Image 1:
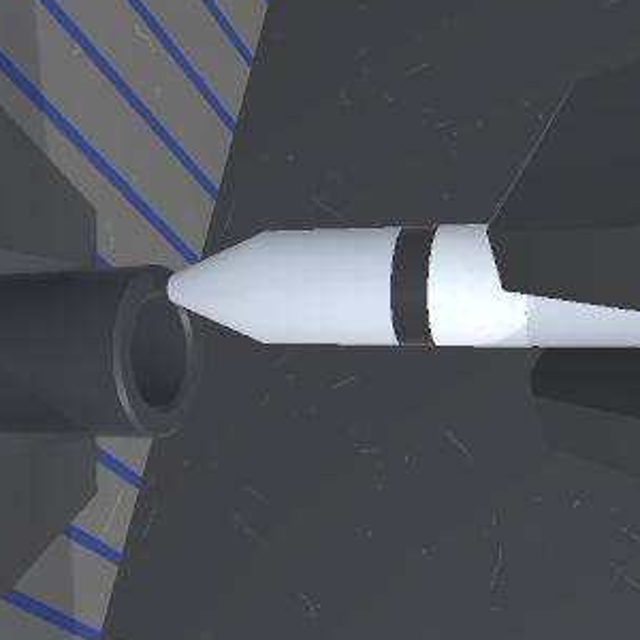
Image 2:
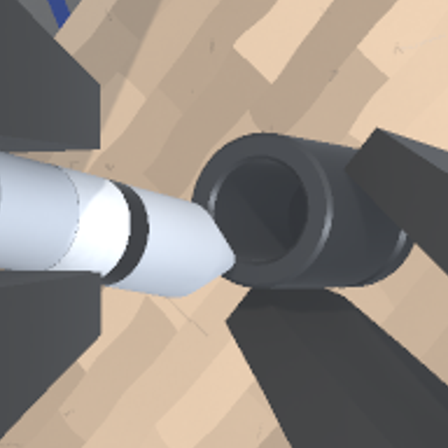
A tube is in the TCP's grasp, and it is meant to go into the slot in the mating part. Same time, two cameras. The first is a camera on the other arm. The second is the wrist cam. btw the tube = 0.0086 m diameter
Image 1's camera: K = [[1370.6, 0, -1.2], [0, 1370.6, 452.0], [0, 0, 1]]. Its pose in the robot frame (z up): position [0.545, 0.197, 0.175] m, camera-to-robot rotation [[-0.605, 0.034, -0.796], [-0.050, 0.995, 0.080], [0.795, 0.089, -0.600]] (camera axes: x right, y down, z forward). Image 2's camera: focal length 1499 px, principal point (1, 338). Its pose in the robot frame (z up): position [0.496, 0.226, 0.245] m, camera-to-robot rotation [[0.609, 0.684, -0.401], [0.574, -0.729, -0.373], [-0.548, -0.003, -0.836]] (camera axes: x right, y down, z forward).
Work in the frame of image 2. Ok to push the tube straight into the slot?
No. Swing the tube's tail end 6 deg toward the bottom of the picture and 6 deg toward the viewer, pivoting on its leading end. Move the tube 4.6 mm toward the top of the picture and 2.3 mm toward the viewer. Then guide it straight in.
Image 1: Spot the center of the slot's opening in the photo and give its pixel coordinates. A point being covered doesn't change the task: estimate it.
(163, 351)
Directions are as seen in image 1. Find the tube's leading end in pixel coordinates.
(172, 288)
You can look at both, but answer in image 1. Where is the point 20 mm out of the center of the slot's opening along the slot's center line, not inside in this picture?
(403, 348)
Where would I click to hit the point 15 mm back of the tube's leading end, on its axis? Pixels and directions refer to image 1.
(360, 286)
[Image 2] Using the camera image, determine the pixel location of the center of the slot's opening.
(257, 210)
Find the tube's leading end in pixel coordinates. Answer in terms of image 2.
(224, 259)
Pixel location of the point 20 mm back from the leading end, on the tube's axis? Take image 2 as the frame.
(92, 230)
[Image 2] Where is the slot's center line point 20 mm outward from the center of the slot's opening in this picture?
(146, 201)
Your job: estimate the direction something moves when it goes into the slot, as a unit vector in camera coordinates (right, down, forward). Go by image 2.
[0.58, -0.03, 0.81]
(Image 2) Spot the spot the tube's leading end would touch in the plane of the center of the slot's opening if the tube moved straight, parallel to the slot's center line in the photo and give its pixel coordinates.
(231, 259)
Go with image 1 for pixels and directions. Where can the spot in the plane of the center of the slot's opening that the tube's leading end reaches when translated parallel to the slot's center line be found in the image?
(157, 289)
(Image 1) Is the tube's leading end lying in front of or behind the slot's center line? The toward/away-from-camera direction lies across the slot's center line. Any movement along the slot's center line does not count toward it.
In front
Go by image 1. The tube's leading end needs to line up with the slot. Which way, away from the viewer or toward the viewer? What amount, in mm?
0.8 mm away
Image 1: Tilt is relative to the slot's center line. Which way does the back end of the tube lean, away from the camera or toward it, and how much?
Away from the camera, 8 degrees.
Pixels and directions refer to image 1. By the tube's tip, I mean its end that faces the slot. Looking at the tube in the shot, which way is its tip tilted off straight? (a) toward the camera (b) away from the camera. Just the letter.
a
